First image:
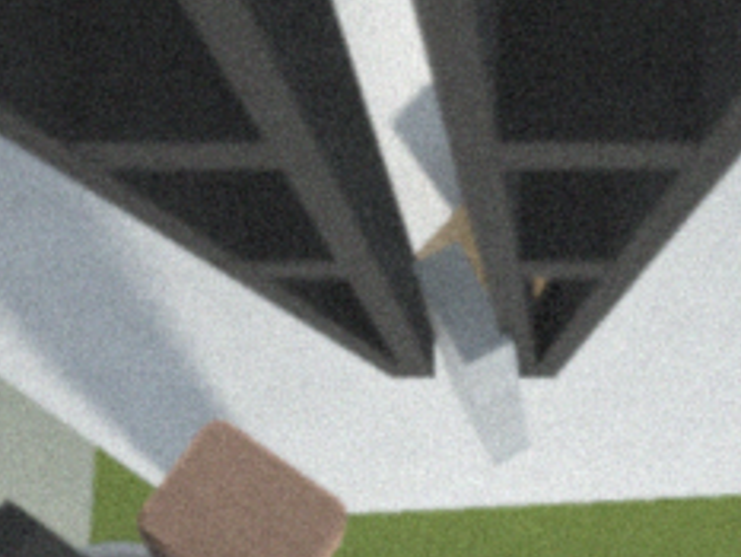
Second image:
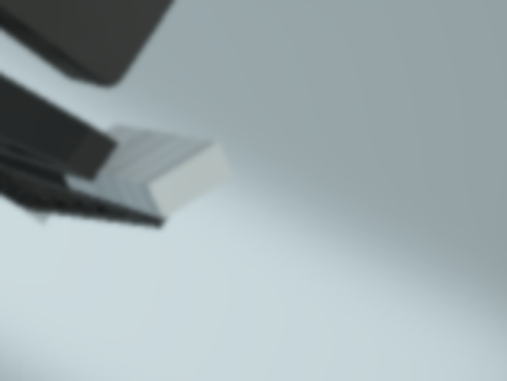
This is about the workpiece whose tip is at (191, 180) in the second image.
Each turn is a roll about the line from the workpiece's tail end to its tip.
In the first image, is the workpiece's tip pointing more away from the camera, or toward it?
away
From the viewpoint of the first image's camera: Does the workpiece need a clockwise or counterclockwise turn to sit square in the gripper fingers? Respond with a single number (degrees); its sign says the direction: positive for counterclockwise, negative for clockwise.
-28.1
